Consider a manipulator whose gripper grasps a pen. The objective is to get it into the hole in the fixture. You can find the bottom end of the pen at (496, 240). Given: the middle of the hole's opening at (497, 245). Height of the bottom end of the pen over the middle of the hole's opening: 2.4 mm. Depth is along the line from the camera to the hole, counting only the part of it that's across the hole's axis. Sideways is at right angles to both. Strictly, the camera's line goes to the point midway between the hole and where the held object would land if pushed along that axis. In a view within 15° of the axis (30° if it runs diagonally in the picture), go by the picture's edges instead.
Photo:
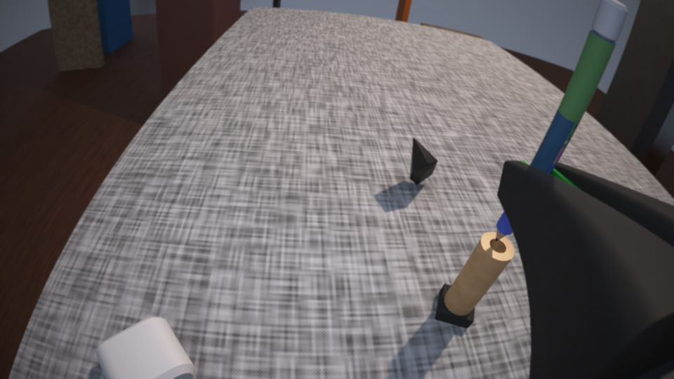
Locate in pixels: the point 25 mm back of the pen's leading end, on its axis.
(519, 204)
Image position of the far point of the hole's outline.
(501, 240)
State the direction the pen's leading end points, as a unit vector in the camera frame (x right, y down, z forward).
[0.00, 0.65, 0.76]
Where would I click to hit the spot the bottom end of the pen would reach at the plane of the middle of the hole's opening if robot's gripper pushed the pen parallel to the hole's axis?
(493, 244)
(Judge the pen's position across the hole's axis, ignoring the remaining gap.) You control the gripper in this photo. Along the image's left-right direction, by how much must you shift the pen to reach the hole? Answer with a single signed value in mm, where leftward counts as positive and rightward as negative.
-2.0 mm
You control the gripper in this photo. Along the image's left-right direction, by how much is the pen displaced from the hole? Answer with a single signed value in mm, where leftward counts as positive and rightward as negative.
+2.0 mm
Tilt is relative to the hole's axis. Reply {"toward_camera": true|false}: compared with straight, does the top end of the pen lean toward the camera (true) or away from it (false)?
{"toward_camera": true}
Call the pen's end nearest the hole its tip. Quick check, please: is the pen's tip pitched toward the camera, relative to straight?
No
